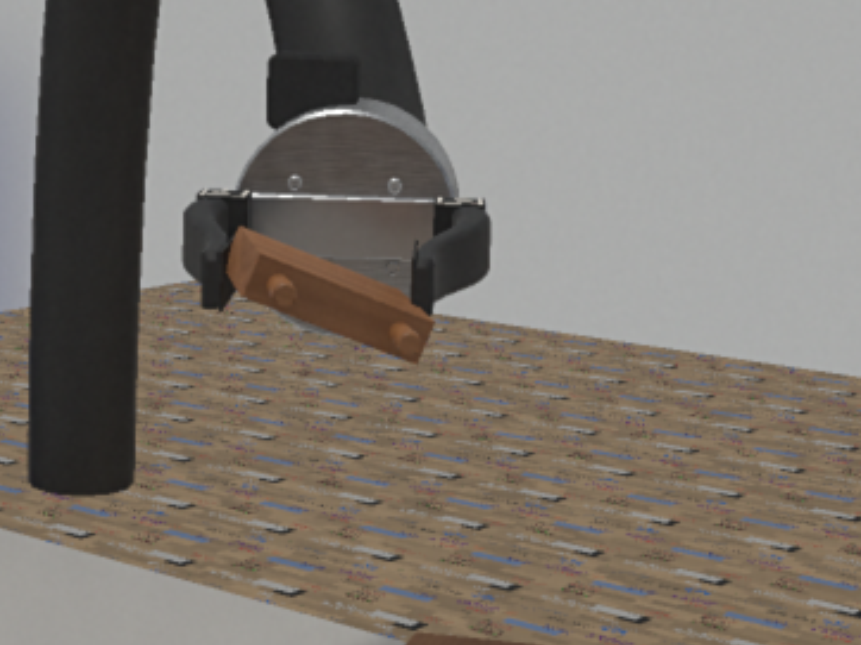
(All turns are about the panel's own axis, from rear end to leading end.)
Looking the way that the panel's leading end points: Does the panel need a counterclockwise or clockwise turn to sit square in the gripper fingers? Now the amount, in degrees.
Clockwise, 21°
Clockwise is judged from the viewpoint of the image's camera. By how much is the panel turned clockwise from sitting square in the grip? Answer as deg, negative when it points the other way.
+21
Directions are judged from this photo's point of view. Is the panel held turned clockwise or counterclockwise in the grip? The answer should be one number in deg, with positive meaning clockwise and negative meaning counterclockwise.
+21
